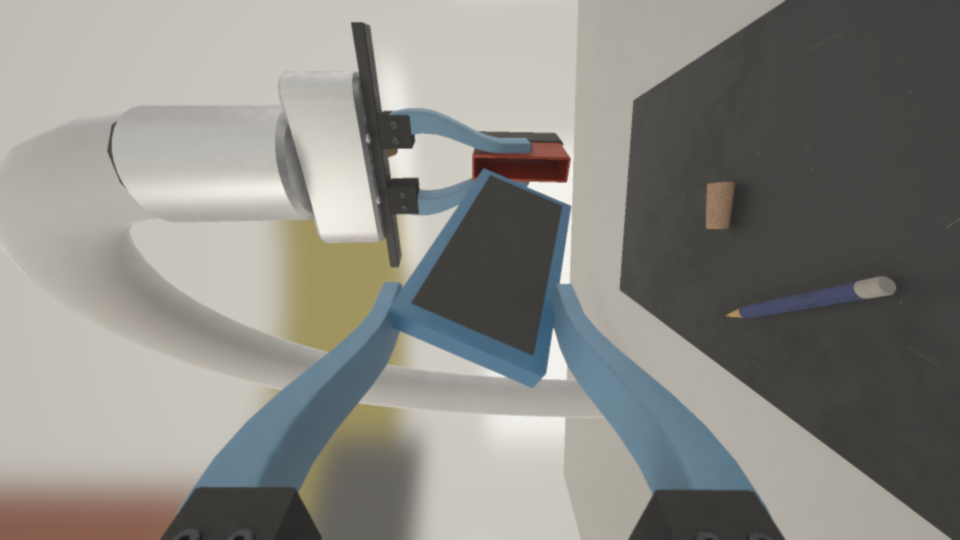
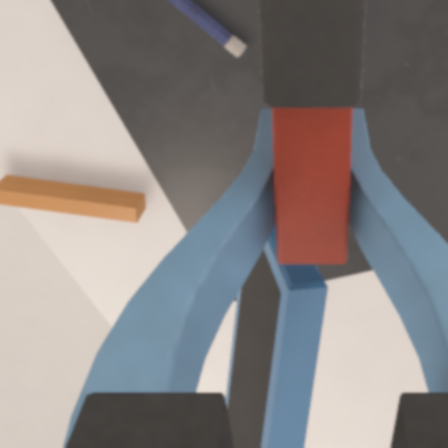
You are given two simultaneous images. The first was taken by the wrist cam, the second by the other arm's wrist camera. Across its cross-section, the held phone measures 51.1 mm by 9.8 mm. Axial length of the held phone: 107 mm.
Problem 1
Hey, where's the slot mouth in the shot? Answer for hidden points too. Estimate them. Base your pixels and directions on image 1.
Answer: [520, 169]

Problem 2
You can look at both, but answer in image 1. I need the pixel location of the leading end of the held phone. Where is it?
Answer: [524, 193]

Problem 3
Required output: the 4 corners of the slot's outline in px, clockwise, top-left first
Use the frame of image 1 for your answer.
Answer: [474, 157], [568, 159], [565, 180], [474, 178]

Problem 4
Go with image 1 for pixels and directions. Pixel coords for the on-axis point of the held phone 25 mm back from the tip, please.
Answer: [515, 216]

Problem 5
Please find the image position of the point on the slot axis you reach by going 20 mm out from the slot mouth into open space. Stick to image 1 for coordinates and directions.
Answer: [522, 179]

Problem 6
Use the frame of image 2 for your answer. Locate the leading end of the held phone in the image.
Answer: [281, 230]

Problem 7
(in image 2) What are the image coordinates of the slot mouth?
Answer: [312, 185]

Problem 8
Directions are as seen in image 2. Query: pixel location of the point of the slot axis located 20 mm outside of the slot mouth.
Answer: [312, 244]

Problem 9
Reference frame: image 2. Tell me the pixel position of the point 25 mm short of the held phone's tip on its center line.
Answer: [271, 308]

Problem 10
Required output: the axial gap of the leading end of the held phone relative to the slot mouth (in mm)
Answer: 16.8

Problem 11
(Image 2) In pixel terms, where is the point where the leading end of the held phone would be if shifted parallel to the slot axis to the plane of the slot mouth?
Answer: [280, 180]

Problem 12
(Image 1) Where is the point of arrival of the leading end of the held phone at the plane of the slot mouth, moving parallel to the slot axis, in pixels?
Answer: [522, 184]

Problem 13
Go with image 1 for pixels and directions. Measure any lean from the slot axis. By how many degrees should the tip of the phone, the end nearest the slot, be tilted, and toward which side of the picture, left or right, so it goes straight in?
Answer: 14.2° to the left

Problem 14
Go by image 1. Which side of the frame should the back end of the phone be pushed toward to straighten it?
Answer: Right

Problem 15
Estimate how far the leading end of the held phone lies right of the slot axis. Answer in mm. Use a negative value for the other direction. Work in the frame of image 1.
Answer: 0.0

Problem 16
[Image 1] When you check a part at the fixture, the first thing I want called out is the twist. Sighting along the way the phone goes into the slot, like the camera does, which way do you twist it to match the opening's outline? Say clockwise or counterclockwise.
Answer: counterclockwise

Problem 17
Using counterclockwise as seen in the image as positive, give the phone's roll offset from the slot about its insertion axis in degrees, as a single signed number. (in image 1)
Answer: -17.6

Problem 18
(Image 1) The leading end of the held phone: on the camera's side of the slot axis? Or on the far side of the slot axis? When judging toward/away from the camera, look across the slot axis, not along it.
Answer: Far side

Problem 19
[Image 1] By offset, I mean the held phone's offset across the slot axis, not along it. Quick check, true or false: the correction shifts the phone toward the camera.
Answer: True

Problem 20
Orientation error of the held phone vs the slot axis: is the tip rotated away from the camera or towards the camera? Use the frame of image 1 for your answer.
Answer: Towards

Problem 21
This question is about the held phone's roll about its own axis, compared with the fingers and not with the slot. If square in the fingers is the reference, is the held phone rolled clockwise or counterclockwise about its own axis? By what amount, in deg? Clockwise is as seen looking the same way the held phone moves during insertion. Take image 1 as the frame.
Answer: 16.2° clockwise

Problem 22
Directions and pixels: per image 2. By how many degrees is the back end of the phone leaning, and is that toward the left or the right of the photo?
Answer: 8.0°, toward the left.

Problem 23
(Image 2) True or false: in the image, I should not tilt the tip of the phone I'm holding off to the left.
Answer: False
